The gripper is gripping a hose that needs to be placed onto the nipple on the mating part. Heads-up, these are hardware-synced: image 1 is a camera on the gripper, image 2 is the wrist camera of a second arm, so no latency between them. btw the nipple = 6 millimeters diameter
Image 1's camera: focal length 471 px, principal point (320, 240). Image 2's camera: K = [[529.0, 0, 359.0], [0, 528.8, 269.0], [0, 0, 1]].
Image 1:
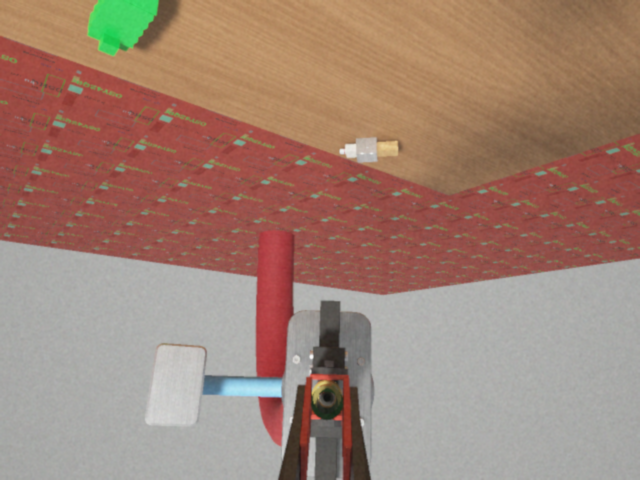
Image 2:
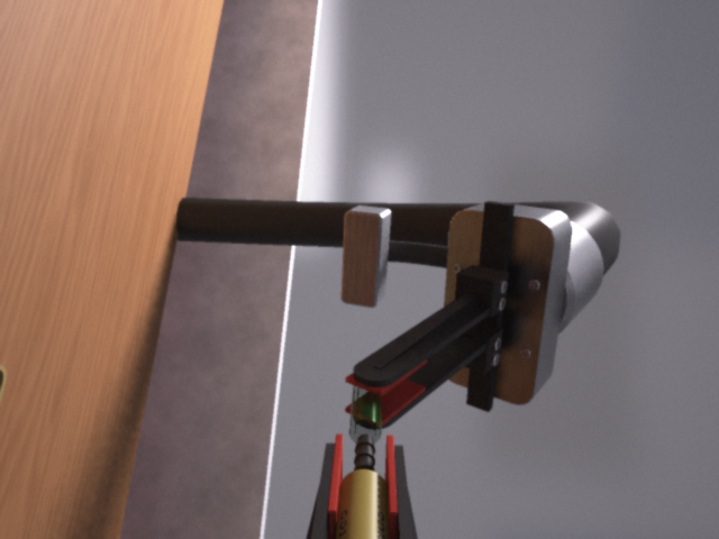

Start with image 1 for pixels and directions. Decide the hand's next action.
It's lined up and straight, so slide it straight on.
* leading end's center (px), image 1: (327, 398)
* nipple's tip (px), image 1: (327, 398)
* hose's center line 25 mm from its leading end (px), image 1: (327, 401)
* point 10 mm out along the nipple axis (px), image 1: (327, 399)
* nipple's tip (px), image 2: (365, 440)
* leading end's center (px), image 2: (365, 433)
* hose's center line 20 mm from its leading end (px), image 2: (366, 397)
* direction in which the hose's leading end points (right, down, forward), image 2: [-0.03, 0.31, -0.95]
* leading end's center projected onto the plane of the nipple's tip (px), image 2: (364, 440)
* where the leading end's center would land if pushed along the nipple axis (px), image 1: (327, 397)
